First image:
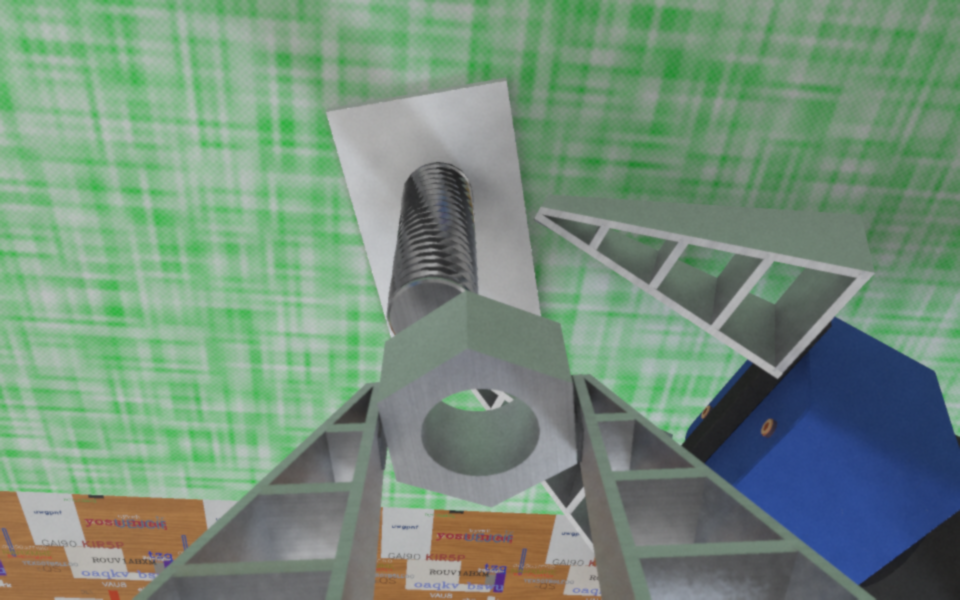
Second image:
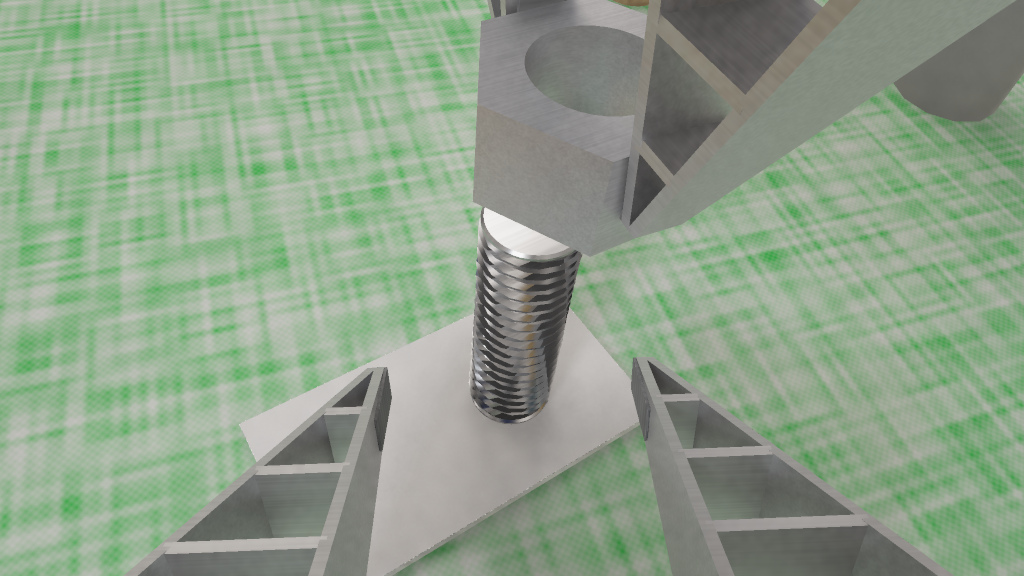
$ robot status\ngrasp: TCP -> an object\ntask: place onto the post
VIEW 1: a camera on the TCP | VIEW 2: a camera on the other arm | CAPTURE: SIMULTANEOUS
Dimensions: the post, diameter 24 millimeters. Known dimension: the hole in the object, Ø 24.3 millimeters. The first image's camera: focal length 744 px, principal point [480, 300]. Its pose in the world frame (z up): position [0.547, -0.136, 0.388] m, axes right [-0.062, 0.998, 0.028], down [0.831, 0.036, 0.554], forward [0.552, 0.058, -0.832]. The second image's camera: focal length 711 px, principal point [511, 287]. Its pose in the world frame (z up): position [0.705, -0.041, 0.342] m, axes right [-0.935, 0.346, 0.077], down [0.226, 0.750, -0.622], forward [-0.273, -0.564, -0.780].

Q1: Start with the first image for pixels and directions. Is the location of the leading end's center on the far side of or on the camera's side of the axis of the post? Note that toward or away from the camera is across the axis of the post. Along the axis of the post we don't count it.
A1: camera's side
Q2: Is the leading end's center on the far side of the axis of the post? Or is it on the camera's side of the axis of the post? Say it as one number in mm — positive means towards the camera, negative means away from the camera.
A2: +2
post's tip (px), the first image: [433, 318]
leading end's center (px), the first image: [477, 371]
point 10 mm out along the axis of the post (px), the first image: [432, 342]
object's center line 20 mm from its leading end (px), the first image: [480, 433]
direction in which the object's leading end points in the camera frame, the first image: [-0.03, -0.55, 0.83]
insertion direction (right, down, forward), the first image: [-0.03, -0.55, 0.83]
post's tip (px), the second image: [534, 216]
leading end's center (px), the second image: [580, 165]
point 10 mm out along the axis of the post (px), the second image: [539, 182]
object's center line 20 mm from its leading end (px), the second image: [600, 70]
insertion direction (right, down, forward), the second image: [-0.08, 0.62, 0.78]
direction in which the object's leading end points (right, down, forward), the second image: [-0.08, 0.62, 0.78]
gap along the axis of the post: 23 mm
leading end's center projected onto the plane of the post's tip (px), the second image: [563, 250]
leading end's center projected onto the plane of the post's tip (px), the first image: [475, 312]
